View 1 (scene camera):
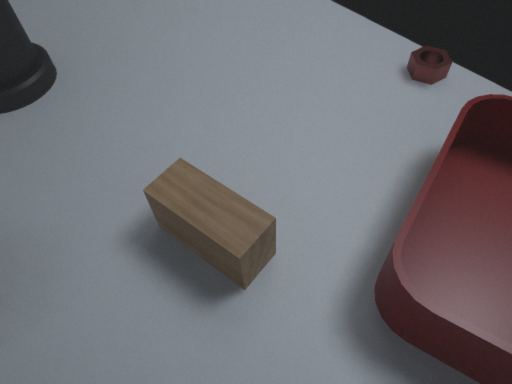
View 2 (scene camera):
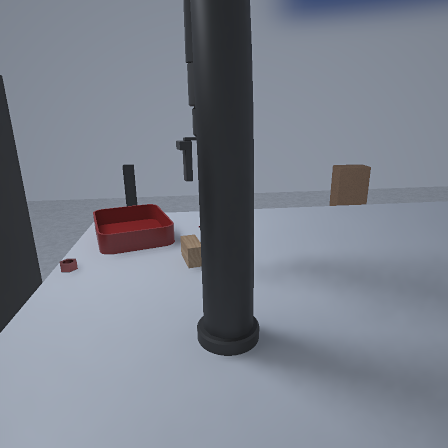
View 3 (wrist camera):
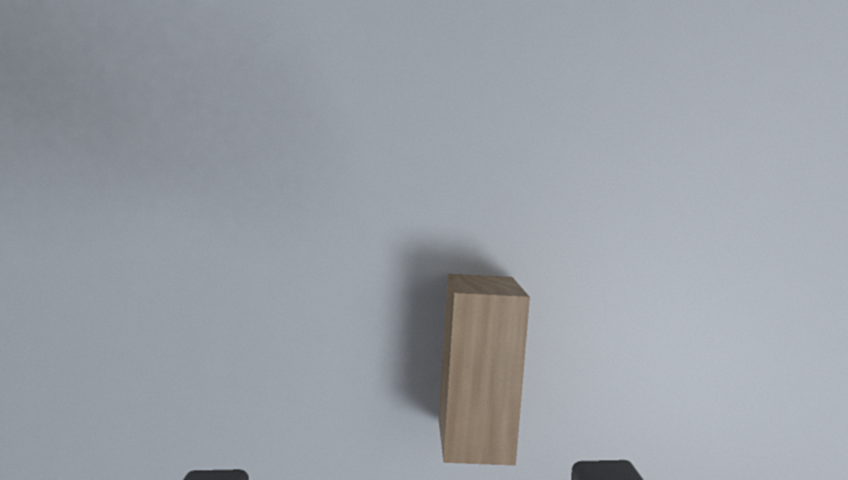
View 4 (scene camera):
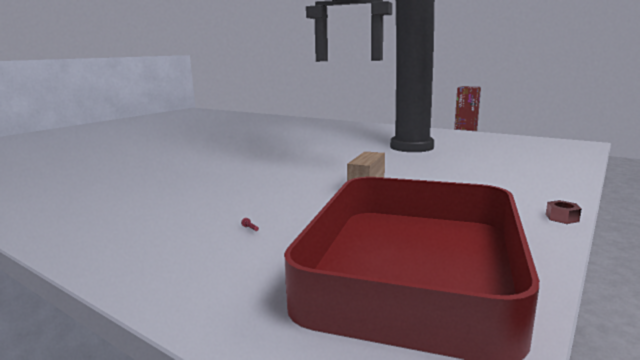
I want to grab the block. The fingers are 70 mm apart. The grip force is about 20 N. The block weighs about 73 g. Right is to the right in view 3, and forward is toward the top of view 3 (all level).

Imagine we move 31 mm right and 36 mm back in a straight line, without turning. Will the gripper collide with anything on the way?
No
